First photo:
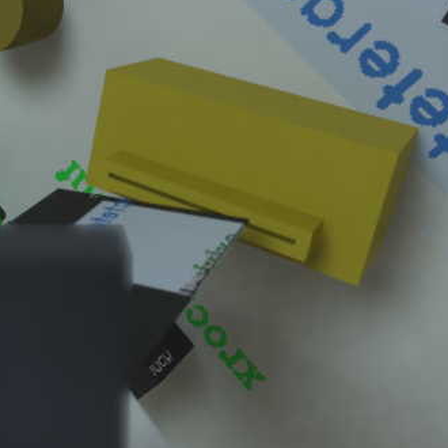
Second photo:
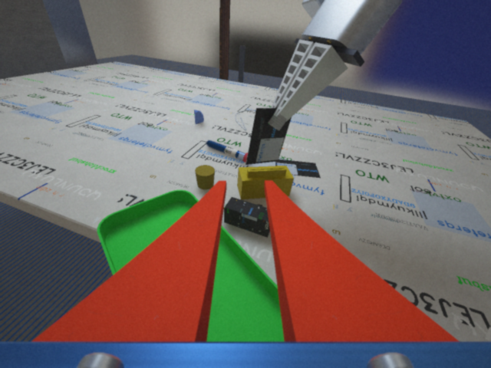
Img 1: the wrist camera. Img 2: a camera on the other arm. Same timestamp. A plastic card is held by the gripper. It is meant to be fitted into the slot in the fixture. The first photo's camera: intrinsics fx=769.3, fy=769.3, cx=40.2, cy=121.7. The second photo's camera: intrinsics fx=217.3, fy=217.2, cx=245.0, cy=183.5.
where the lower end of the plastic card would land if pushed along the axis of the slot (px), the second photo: (261, 169)
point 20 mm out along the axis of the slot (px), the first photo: (166, 227)
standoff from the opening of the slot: 11 mm
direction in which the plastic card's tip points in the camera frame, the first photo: [0.50, -0.27, 0.82]
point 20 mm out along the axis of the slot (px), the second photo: (269, 158)
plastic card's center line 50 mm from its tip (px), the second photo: (269, 133)
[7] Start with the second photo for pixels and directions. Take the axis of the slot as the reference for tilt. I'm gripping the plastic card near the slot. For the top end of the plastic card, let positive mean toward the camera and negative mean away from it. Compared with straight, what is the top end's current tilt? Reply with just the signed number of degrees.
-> 4
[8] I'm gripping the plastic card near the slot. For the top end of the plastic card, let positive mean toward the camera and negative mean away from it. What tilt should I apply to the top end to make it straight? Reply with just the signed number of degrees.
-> -4
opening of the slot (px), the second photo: (267, 169)
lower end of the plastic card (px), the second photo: (262, 163)
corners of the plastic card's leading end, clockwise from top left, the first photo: (62, 188), (244, 217), (244, 221), (63, 191)
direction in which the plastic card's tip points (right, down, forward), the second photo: [-0.15, 0.74, 0.66]
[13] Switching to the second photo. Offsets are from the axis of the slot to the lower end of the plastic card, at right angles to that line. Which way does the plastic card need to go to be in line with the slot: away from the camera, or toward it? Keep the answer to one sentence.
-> It needs to go away from the camera.
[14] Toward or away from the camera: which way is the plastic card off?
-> Toward the camera
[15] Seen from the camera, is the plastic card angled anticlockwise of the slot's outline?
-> Yes
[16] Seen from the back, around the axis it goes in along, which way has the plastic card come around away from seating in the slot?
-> Counterclockwise
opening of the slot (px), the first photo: (196, 206)
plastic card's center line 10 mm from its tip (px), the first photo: (132, 217)
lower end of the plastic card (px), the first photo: (147, 203)
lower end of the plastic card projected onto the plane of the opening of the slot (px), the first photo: (165, 193)
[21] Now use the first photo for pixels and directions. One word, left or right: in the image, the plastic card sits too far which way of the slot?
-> left
